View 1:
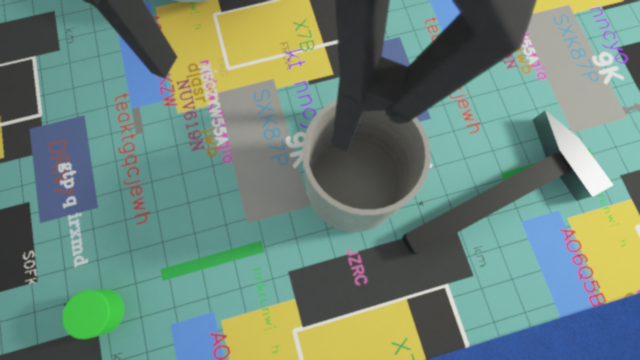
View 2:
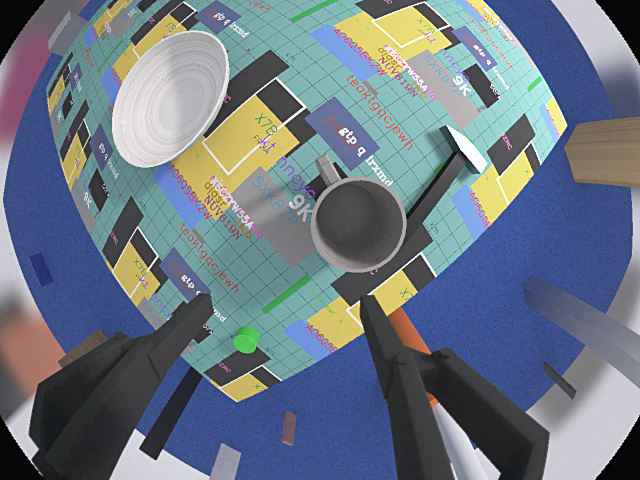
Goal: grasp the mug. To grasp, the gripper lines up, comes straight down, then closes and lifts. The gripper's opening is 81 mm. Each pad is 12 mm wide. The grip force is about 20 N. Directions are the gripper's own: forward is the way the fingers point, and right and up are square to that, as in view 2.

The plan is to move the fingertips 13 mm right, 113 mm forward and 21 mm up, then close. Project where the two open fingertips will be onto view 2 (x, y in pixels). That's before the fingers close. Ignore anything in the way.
(271, 231) and (354, 229)

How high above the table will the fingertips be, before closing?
63 mm

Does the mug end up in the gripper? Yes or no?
Yes

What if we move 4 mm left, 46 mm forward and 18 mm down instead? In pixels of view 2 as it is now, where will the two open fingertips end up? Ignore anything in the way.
(237, 297) and (343, 298)

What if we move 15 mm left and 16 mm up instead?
(184, 275) and (330, 278)

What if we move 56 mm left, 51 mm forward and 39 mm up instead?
(174, 225) and (268, 220)

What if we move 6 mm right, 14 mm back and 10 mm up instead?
(207, 299) and (378, 301)
